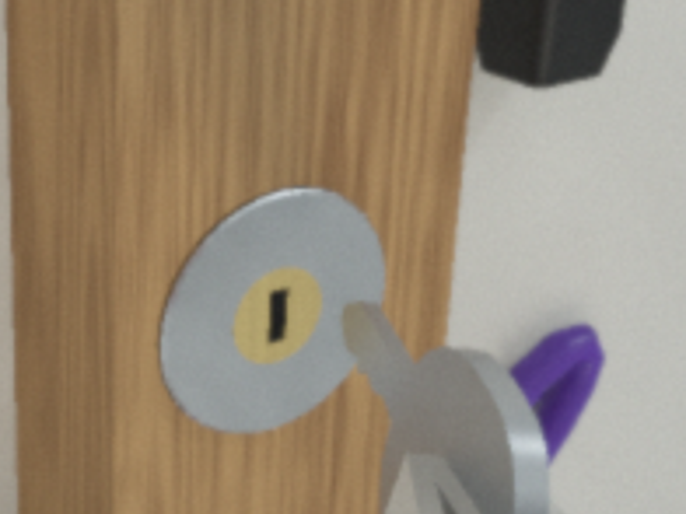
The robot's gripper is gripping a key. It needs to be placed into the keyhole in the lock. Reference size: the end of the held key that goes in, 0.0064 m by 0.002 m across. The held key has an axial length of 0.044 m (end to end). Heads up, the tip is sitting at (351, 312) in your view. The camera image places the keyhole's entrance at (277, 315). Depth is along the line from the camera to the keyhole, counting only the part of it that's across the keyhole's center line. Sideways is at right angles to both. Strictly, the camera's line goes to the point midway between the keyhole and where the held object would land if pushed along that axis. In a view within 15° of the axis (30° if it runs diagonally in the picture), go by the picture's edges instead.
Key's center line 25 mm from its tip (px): (433, 451)
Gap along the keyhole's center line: 12 mm
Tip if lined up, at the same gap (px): (344, 357)
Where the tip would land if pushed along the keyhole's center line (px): (283, 272)
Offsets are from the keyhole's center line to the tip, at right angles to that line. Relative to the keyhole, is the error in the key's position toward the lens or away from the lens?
Toward the lens
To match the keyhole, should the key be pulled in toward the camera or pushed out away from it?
Pushed out
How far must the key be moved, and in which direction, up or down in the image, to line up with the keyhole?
5 mm down
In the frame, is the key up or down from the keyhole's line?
It's up from the line in the frame.
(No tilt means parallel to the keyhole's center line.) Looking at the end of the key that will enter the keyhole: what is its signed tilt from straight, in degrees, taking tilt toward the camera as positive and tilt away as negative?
-14°
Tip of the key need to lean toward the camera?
Yes
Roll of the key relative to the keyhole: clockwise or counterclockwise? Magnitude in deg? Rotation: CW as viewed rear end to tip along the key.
Clockwise, 9 degrees
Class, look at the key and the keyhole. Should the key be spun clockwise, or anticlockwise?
anticlockwise
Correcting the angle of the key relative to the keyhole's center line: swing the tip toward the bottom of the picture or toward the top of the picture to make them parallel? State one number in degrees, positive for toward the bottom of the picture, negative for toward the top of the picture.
18
